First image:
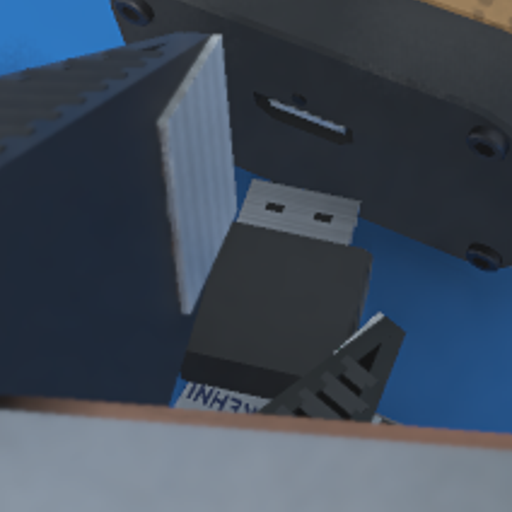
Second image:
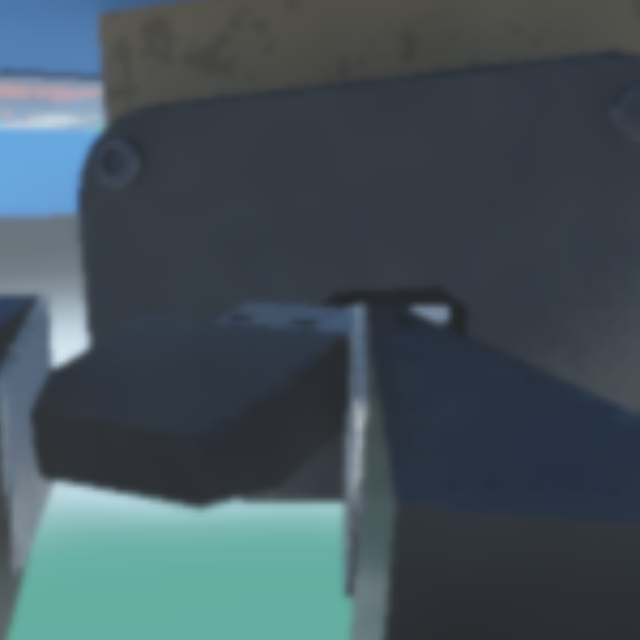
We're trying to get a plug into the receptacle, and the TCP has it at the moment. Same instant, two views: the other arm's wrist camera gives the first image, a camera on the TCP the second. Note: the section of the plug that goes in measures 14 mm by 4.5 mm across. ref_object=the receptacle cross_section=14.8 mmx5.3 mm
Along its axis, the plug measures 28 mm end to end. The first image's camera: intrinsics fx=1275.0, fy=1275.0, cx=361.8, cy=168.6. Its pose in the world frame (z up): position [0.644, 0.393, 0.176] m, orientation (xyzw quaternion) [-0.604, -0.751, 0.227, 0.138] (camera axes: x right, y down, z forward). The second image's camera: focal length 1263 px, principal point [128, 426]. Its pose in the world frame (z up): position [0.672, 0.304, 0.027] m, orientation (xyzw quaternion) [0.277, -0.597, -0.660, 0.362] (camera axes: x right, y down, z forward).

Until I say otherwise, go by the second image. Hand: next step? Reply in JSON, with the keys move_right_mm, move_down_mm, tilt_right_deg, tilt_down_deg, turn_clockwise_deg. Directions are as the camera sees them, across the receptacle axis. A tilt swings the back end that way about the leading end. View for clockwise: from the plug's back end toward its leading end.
{"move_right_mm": 5.9, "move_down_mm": -0.4, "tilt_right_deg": 14, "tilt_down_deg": -16, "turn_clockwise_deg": -4}
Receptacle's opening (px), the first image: [304, 121]
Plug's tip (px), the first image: [306, 200]
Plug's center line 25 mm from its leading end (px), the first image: [254, 355]
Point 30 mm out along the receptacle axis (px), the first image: [189, 309]
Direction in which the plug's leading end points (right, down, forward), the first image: [0.20, -0.69, 0.69]
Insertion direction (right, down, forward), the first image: [0.45, -0.78, 0.43]
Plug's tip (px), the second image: [298, 327]
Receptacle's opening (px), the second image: [387, 316]
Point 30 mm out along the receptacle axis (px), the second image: [308, 344]
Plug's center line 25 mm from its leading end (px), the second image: [139, 440]
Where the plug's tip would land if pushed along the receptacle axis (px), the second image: [326, 319]
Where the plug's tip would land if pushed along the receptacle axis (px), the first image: [343, 136]
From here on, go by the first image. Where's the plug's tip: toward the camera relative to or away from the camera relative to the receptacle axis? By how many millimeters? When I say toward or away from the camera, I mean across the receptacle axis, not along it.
Toward, 2.1 mm
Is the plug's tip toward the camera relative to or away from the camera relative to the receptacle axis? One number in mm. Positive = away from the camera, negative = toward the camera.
-2.1
